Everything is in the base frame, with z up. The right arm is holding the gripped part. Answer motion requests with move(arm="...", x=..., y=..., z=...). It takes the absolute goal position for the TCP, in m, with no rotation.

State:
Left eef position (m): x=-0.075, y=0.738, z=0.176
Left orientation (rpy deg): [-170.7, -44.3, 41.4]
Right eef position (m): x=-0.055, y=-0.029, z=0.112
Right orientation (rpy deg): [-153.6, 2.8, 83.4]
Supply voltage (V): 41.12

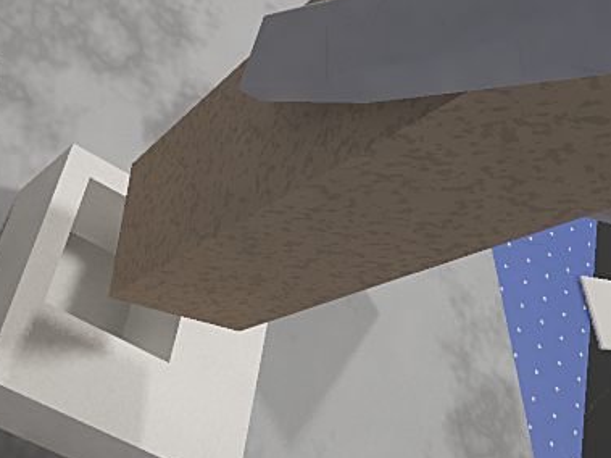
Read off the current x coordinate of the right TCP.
-0.055
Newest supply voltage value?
41.12 V
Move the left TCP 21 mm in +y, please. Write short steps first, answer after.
Now at x=-0.075, y=0.738, z=0.176
Move by x=0.000, y=0.021, z=0.000
x: -0.075 + 0.000 = -0.075
y: 0.738 + 0.021 = 0.759
z: 0.176 + 0.000 = 0.176
Answer: move(arm="left", x=-0.075, y=0.759, z=0.176)
